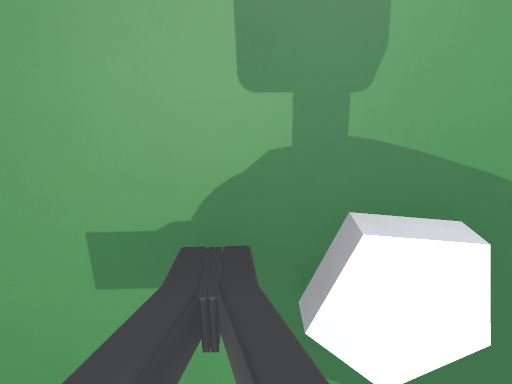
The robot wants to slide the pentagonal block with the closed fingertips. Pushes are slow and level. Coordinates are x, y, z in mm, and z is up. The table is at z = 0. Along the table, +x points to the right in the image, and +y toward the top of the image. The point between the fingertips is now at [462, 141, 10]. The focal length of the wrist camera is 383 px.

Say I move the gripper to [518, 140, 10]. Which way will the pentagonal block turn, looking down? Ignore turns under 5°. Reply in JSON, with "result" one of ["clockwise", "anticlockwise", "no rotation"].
{"result": "clockwise"}

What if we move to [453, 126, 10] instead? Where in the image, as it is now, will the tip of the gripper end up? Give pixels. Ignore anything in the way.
[186, 313]
